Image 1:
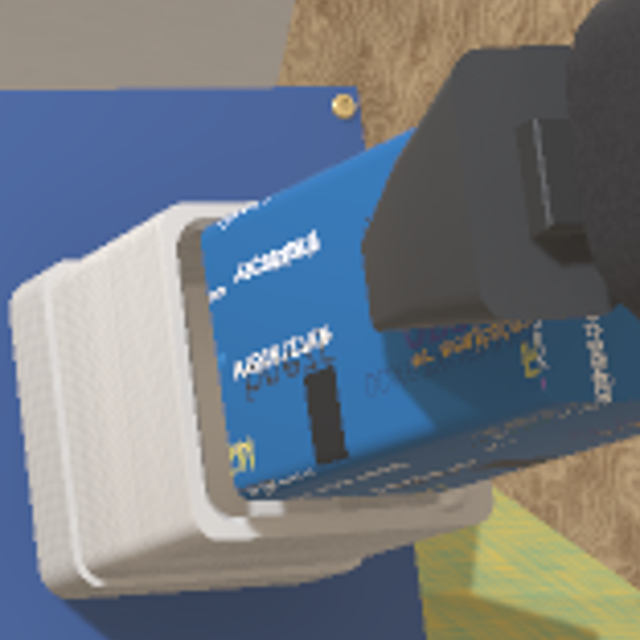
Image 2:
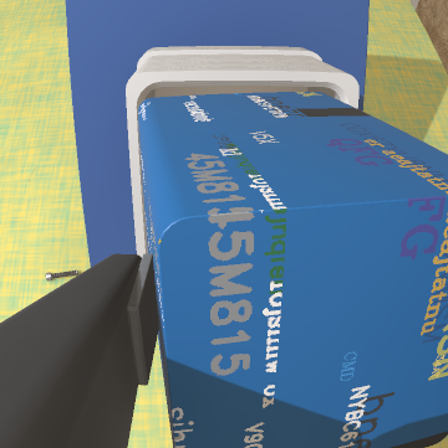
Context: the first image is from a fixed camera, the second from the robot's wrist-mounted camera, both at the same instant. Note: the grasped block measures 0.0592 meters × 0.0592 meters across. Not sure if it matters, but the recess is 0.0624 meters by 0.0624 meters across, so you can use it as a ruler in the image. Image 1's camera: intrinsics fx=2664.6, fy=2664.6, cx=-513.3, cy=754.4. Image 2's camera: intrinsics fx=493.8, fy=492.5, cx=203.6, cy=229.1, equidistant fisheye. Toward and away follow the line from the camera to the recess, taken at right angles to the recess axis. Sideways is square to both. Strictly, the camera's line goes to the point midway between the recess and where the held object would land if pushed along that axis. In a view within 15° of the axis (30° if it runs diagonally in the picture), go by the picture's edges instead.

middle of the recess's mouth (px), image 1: (329, 365)
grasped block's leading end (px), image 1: (330, 360)
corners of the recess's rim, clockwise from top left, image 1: (182, 227), (437, 219), (473, 501), (216, 516)
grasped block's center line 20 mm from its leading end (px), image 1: (394, 335)
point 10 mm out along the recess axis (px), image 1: (355, 354)
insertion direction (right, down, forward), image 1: [-0.25, 0.09, 0.96]
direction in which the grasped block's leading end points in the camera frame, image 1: [-0.37, 0.11, 0.92]
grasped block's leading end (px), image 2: (237, 186)
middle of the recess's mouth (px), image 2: (243, 182)
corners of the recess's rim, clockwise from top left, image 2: (142, 88), (344, 88), (327, 263), (152, 267)
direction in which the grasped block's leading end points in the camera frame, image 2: [-0.15, -0.42, 0.89]
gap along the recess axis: 4.2 mm
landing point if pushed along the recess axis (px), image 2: (236, 181)
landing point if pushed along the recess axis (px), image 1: (319, 364)
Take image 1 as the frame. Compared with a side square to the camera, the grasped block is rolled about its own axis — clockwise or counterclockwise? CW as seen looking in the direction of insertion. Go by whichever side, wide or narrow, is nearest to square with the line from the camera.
clockwise
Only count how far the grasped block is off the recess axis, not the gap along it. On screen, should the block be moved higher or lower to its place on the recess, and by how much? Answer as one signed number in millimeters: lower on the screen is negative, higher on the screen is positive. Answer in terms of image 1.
-1.0 mm
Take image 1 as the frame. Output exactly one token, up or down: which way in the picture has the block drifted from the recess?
up
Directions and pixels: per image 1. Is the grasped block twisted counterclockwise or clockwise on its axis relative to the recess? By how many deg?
counterclockwise, 1°
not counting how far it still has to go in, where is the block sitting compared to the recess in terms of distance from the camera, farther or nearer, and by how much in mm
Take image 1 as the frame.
nearer, 2.1 mm
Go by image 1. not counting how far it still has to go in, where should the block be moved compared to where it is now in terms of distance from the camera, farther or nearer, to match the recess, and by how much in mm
farther, 2.1 mm
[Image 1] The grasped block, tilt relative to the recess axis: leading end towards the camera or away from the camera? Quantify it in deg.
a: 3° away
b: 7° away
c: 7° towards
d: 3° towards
c
